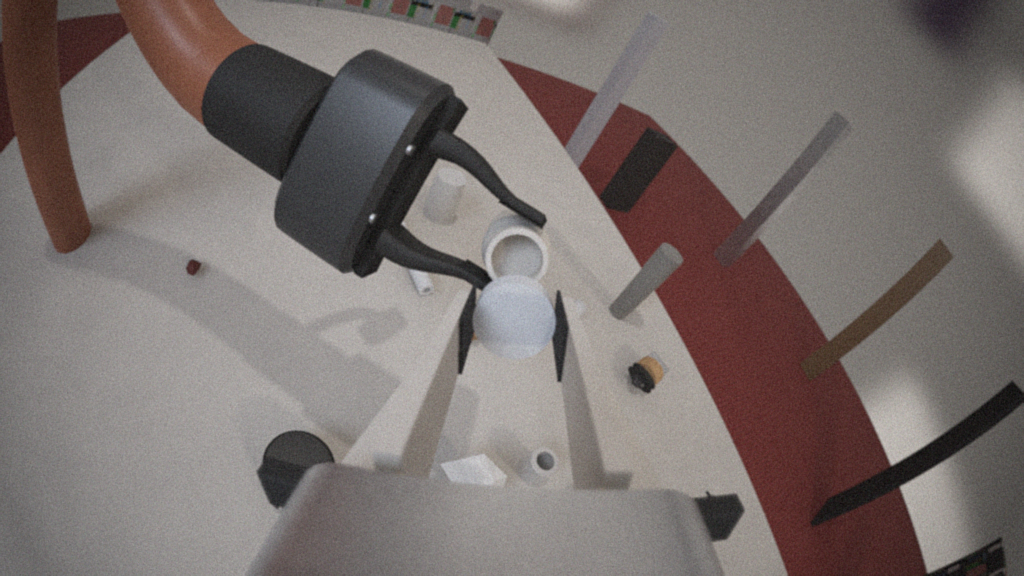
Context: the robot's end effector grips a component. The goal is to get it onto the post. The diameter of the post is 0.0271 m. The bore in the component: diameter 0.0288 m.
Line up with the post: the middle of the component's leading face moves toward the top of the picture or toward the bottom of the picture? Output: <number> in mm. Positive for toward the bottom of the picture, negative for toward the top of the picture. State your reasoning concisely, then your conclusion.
Leading end at (514, 311), post at (517, 260)
Gap along the axis ≈ 2.1 mm
Pushed straight on, it lands at (514, 310)
Its miss has a component of 50.2 px toward the bottom of the picture
Scale that way ≈ 2.26 px/mm
Offset = 50.2 / 2.26 = 22.2 mm
So: -22.2
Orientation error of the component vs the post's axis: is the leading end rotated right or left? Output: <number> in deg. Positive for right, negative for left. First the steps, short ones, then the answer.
Leading end at (514, 311)
10 mm back along its center line: (514, 321)
If it were straight, that would be at (515, 319)
The difference has a component of 1.1 px left
At about 2.46 px/mm, that's 1.1 / 2.46 = 0.4 mm
Its tail end leans asin(0.4 / 10) = 2° that way, so its leading end points right
So: 2
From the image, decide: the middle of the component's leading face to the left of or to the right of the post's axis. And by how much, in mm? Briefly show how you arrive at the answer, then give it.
Leading end at (514, 311), post at (517, 260)
Gap along the axis ≈ 2.1 mm
Pushed straight on, it lands at (514, 310)
Its miss has a component of 2.1 px left
Scale that way ≈ 2.33 px/mm
Offset = 2.1 / 2.33 = 0.9 mm
So: Left, 0.9 mm
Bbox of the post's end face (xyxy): [486, 229, 547, 289]
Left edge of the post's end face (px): (486, 260)
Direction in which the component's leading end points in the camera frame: [0.04, -0.32, 0.95]
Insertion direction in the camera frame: [-0.01, -0.26, 0.97]
